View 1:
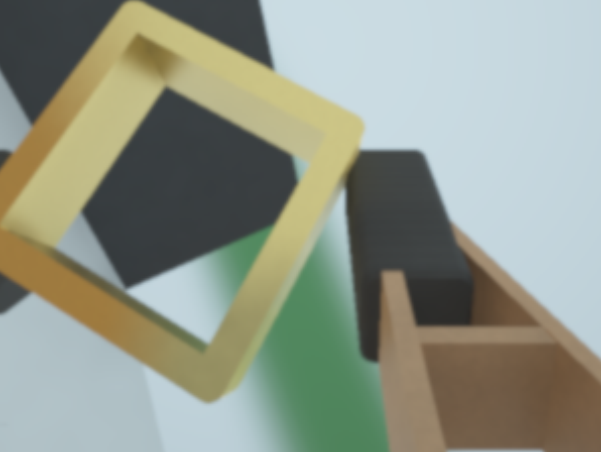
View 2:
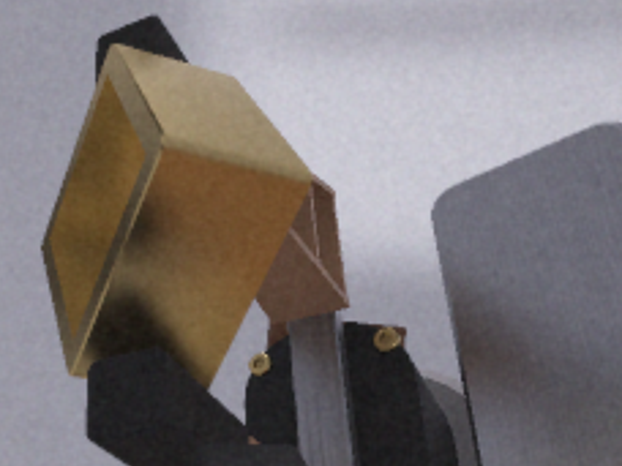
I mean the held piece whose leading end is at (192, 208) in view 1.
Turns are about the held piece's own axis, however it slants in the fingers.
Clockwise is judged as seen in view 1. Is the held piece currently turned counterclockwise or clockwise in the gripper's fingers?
clockwise
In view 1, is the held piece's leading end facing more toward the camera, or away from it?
away
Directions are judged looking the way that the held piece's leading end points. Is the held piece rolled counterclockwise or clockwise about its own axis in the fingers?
clockwise
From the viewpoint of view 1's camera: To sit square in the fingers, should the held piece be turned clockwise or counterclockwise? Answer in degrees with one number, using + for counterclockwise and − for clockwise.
29.0
